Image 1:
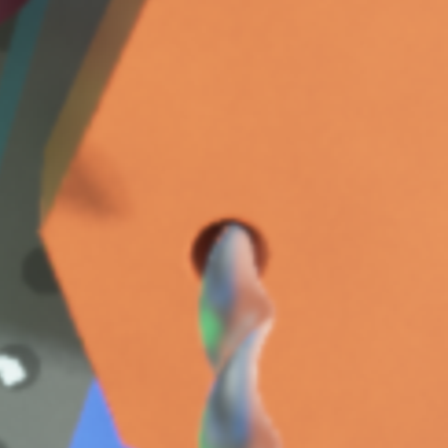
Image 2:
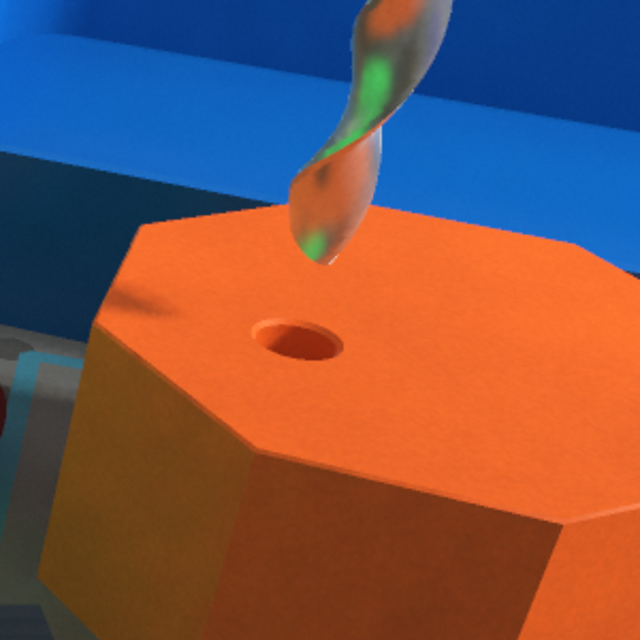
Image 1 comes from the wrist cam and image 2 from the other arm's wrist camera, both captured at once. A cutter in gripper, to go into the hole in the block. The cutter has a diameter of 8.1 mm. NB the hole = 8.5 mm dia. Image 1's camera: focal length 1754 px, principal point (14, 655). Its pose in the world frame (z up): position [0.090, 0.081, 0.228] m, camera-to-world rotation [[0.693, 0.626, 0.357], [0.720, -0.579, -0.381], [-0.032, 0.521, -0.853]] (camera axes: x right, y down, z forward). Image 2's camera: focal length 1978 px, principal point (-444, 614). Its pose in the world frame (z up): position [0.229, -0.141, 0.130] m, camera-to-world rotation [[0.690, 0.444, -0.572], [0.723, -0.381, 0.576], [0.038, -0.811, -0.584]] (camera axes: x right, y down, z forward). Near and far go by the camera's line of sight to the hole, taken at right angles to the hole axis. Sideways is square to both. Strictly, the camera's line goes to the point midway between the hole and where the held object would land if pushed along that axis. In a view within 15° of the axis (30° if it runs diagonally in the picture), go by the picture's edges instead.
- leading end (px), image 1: (235, 255)
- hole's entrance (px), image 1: (227, 256)
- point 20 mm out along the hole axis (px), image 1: (240, 320)
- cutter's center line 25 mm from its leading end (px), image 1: (239, 413)
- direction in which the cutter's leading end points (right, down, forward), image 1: [0.07, -0.76, 0.64]
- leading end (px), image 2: (311, 238)
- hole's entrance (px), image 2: (297, 338)
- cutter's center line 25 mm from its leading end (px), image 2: (392, 44)
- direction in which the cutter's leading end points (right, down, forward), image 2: [0.00, 0.58, 0.81]
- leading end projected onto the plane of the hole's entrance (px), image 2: (287, 323)
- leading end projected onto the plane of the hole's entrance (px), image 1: (228, 226)

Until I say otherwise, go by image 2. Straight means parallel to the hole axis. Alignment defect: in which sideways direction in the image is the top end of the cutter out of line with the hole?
Right

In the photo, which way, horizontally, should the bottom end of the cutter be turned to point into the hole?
Right

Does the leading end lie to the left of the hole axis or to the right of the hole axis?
left

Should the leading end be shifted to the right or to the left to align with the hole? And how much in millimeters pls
right, 1.4 mm

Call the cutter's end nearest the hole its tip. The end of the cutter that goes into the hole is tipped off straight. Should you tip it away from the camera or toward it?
toward

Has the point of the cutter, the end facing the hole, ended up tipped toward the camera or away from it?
Away from it

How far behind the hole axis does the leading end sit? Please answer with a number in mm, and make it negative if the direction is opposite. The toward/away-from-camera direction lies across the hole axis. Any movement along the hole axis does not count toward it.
3.2

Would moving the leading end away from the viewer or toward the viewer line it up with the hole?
toward
